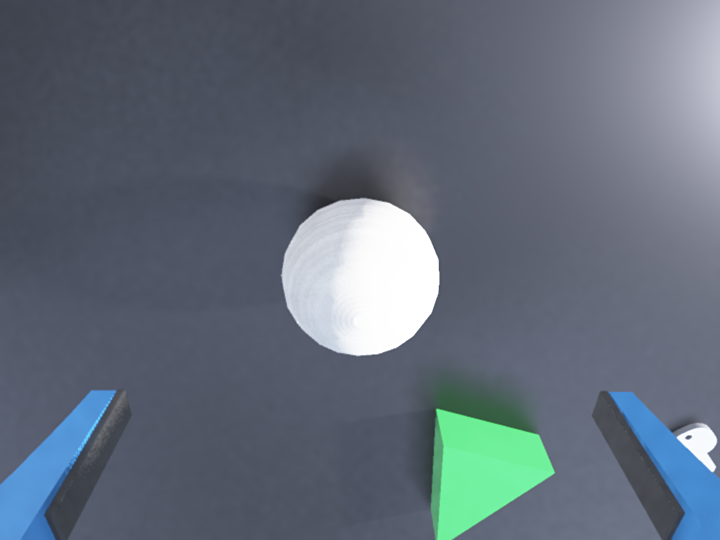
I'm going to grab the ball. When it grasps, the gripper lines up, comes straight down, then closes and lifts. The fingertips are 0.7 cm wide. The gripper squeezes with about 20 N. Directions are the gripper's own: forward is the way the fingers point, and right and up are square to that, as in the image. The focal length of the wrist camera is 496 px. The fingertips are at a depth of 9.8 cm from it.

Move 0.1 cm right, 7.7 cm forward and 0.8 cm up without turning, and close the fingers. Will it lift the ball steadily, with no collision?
No

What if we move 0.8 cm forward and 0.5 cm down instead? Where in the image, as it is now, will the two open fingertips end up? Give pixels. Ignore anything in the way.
(148, 393) and (573, 394)

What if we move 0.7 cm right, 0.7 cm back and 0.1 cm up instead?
(154, 425) and (649, 425)
